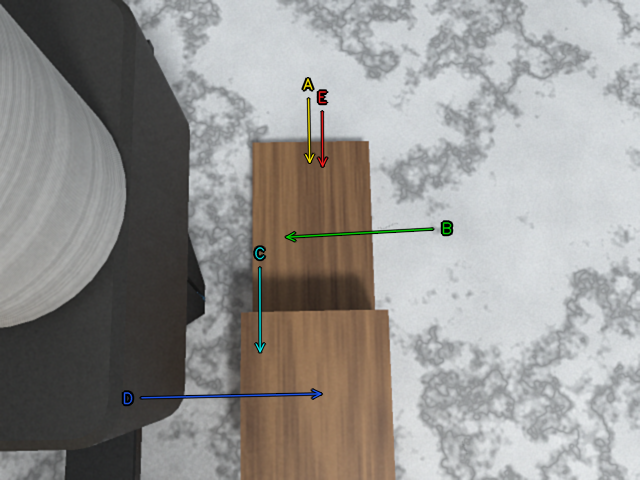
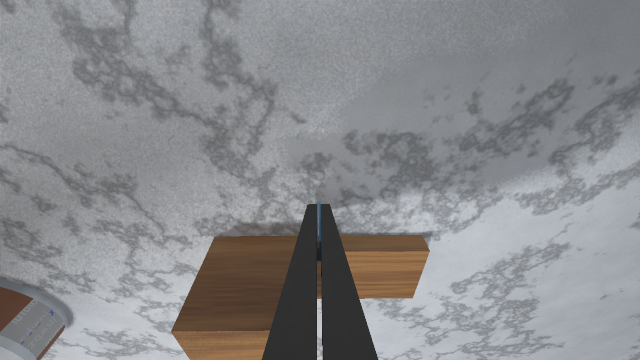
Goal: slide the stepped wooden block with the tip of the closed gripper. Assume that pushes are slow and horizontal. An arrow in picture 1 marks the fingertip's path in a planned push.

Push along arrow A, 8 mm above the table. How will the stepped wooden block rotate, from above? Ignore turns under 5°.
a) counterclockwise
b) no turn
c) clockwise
b
